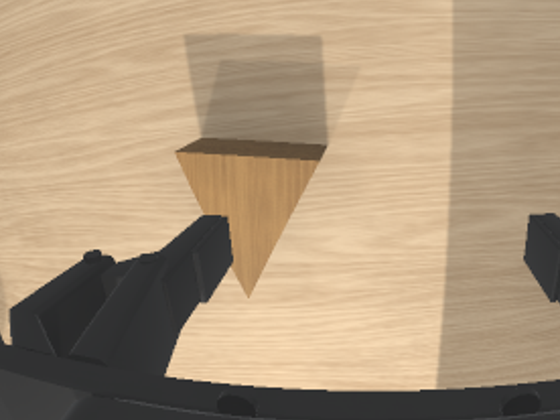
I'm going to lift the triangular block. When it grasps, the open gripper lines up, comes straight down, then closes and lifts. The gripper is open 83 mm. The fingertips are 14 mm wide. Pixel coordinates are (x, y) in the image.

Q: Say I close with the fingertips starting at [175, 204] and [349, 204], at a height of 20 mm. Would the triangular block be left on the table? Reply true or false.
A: false
